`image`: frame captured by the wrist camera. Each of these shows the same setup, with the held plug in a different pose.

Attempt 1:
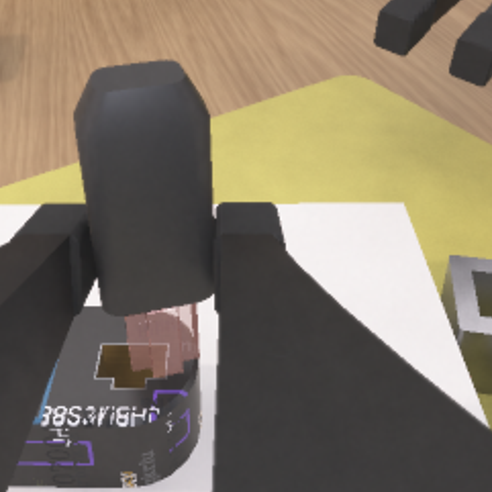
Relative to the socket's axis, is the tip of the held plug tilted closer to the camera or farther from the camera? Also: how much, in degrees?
Closer, 1 degree

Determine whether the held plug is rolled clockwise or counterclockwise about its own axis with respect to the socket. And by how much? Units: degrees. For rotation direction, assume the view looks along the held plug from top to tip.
Counterclockwise, 14 degrees

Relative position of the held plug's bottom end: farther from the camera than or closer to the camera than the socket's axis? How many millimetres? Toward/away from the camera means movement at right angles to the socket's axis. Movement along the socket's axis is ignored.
Closer, 3 mm

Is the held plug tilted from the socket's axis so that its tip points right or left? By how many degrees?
0 degrees

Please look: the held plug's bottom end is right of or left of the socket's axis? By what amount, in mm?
Right, 6 mm
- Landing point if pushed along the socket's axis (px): [164, 368]

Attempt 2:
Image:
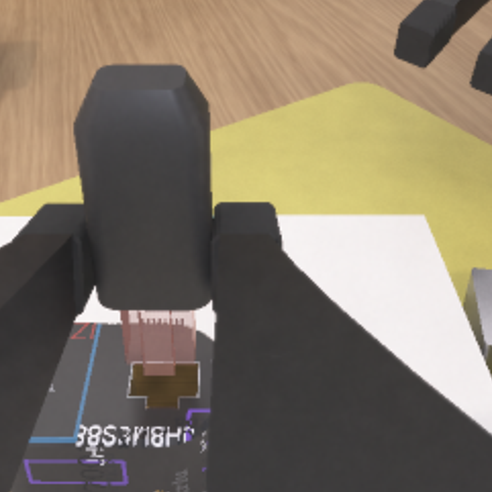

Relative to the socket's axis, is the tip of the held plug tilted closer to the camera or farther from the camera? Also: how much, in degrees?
0 degrees

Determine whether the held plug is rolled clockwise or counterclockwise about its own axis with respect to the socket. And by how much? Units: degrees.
0 degrees

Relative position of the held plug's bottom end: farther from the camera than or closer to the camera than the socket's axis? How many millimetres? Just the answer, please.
0 mm

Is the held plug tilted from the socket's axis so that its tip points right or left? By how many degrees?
0 degrees

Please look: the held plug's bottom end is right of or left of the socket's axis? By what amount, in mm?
0 mm
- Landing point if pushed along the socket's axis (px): [164, 379]

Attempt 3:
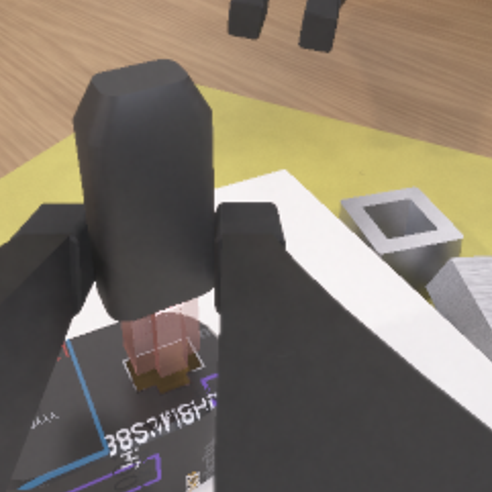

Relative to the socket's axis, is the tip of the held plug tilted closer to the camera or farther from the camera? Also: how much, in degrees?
Farther, 2 degrees

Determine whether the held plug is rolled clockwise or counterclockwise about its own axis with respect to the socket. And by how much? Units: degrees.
Counterclockwise, 1 degree

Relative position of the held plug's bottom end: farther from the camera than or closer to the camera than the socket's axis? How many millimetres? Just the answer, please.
0 mm

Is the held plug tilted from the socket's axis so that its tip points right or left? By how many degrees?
0 degrees

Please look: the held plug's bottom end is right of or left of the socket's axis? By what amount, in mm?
0 mm
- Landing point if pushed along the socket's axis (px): [163, 363]

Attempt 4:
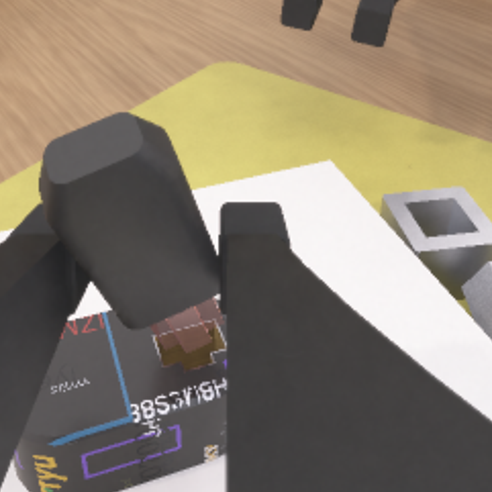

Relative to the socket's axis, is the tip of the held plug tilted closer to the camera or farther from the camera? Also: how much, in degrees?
Farther, 19 degrees

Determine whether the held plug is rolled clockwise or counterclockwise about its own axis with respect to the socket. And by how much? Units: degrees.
0 degrees

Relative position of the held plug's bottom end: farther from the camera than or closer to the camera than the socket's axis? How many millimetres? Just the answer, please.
0 mm

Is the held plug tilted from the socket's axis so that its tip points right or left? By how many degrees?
Right, 12 degrees

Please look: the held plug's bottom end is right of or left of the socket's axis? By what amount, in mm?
0 mm
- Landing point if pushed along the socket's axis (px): [190, 343]

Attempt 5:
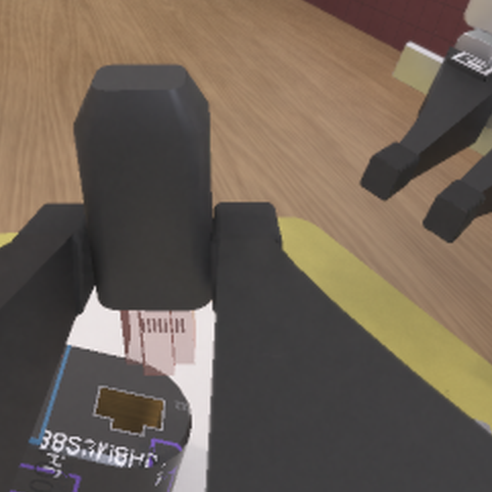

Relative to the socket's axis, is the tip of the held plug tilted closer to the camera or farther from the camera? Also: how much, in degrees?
Farther, 15 degrees

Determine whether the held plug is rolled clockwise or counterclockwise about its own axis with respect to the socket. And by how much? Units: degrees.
0 degrees

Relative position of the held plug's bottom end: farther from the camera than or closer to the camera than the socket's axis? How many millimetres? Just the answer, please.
Closer, 1 mm

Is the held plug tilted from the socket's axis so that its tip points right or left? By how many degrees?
Right, 15 degrees

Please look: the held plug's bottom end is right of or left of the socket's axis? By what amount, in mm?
Right, 3 mm
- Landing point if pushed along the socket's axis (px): [142, 416]

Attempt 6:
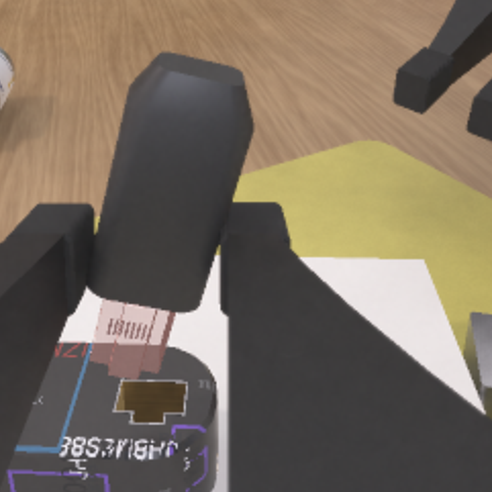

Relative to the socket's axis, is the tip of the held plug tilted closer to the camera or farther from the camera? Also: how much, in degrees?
Farther, 3 degrees

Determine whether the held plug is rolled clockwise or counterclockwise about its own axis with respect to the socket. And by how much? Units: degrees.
Counterclockwise, 5 degrees

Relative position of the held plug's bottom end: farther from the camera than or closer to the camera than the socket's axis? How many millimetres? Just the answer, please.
Closer, 2 mm

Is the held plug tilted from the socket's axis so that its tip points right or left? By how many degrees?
Left, 15 degrees

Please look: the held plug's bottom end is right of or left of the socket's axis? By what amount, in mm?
Left, 4 mm
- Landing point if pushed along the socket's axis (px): [130, 408]

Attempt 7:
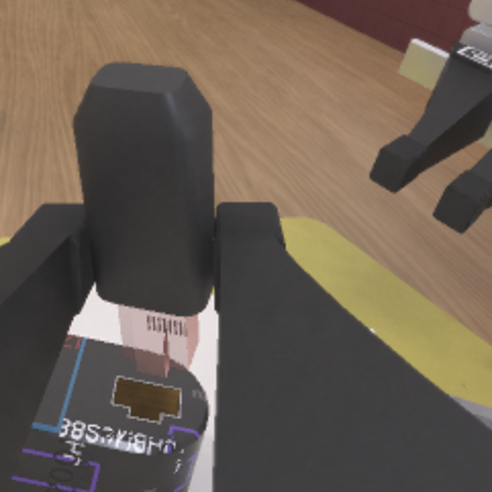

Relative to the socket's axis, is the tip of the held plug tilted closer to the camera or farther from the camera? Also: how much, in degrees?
Farther, 15 degrees

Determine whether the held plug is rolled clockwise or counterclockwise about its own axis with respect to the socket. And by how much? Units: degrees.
Clockwise, 14 degrees

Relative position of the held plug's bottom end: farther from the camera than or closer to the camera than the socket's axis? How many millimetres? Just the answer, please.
Closer, 3 mm

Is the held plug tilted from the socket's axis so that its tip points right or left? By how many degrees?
Right, 13 degrees
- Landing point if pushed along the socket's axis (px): [147, 407]

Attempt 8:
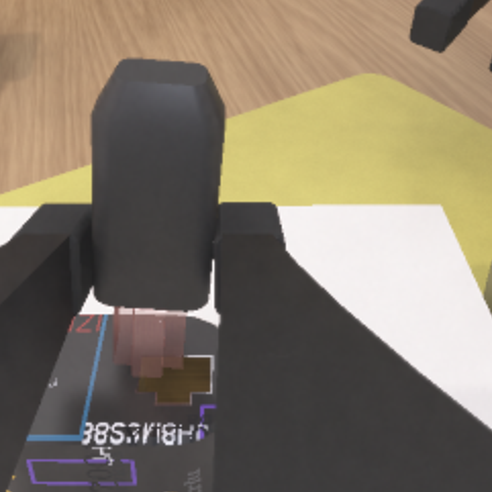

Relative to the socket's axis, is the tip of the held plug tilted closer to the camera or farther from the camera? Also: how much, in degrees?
Closer, 2 degrees

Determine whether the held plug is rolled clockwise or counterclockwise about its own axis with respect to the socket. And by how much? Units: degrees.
0 degrees

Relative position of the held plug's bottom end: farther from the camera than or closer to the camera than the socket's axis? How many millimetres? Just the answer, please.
Farther, 4 mm

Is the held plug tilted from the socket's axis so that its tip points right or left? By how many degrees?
Left, 6 degrees

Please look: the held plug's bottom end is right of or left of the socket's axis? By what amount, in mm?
Left, 4 mm
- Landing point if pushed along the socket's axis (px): [150, 358]
